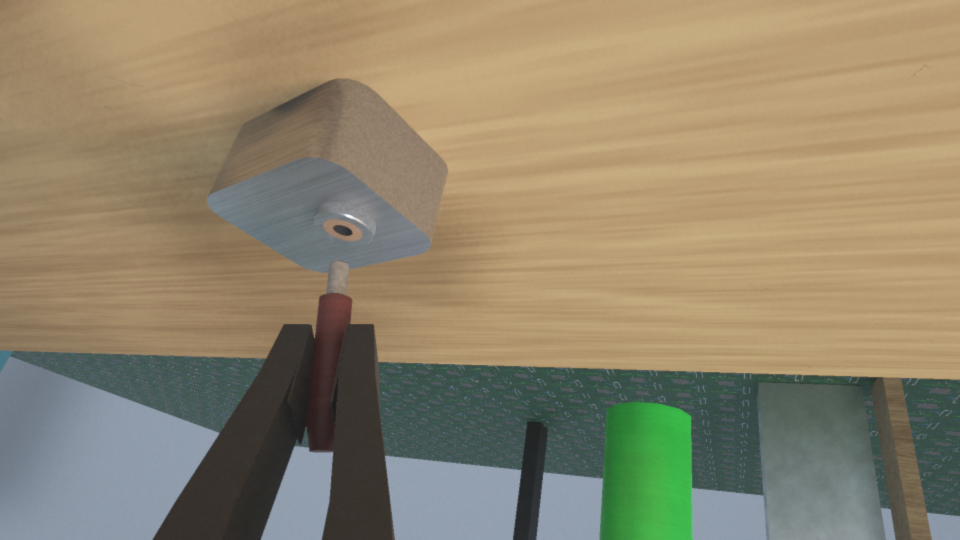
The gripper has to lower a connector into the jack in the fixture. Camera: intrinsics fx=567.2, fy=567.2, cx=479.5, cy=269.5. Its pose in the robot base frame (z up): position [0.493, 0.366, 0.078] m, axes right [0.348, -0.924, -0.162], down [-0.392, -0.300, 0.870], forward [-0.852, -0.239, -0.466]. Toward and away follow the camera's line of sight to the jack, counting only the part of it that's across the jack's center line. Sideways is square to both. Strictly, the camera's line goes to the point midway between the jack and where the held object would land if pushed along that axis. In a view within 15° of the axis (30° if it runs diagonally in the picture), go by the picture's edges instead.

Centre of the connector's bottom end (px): (339, 263)
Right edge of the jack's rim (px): (352, 233)
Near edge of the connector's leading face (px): (340, 260)
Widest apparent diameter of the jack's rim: 21 px
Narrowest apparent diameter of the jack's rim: 9 px
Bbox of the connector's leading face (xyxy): [332, 260, 346, 265]
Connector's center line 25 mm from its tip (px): (331, 348)
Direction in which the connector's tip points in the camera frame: [-0.01, -0.91, 0.41]
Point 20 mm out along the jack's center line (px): (323, 290)
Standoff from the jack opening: 1.1 cm
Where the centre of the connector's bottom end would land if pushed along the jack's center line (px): (350, 229)
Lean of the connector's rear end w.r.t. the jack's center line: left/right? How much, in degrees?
11° right
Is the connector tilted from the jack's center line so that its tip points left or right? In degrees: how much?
11° left
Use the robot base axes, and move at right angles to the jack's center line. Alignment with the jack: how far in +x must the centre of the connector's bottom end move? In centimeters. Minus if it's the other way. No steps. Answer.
-0.2
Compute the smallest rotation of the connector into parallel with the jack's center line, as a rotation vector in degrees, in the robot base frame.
[-11, 0, 0]
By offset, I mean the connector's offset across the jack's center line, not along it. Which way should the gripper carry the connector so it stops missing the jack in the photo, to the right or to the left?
It should carry it to the left.
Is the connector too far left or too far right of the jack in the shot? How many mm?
Right, 2 mm
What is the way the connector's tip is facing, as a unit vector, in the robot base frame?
[0.01, 0.19, -0.98]
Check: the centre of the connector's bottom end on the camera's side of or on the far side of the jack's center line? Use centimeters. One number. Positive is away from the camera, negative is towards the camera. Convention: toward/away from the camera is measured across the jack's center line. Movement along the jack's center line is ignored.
-0.2
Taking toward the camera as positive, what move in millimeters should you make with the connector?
-2 mm
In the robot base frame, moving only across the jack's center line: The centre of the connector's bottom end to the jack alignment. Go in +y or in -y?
+y
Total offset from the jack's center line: 0.3 cm
